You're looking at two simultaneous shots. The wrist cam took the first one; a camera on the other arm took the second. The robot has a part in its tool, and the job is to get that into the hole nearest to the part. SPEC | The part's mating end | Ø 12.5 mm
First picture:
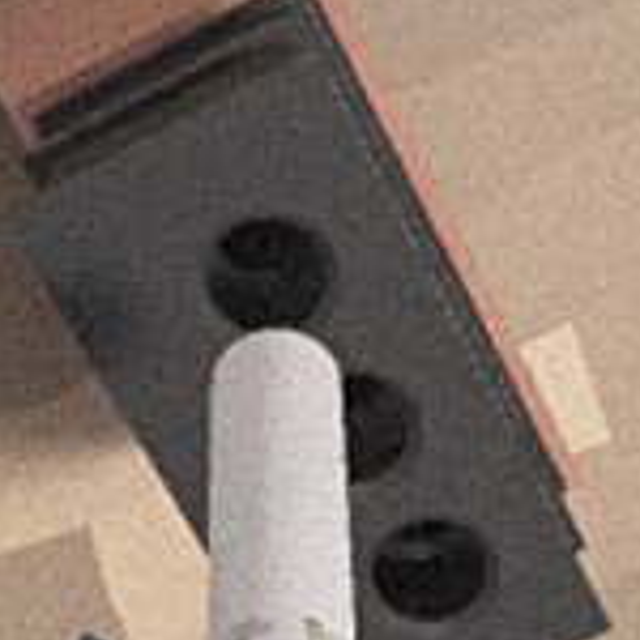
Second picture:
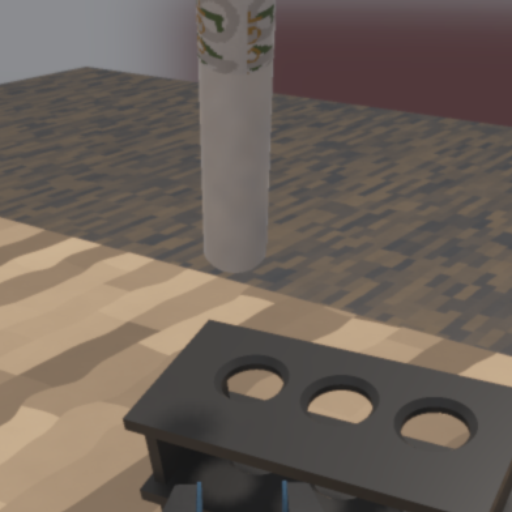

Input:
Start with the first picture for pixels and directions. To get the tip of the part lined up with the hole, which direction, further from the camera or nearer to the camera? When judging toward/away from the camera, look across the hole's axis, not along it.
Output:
Further

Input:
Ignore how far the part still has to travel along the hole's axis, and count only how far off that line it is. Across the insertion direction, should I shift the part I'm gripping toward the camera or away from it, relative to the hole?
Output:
I should shift it away from the camera.

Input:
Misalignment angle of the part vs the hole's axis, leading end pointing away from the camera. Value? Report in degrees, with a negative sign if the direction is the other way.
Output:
-11.6

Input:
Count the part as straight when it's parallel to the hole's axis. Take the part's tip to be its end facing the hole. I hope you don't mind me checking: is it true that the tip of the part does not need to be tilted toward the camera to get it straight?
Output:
Yes
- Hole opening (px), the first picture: (266,282)
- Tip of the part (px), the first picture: (275,378)
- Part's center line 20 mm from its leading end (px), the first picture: (278,500)
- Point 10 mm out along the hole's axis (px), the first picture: (267,314)
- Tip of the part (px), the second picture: (235,253)
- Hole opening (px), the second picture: (251,378)
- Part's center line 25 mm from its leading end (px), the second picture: (235,148)
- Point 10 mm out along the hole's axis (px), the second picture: (247,341)
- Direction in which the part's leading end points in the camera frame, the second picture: [0.00, 0.65, 0.76]
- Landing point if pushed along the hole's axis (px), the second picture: (250,374)
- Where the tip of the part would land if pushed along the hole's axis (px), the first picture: (270,272)

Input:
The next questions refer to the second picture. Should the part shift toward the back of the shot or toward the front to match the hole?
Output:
Toward the front

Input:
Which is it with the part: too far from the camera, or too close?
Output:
Too far from the camera, 1 mm.

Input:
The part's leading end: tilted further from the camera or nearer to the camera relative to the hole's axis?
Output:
Further

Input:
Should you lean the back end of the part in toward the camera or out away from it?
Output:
away
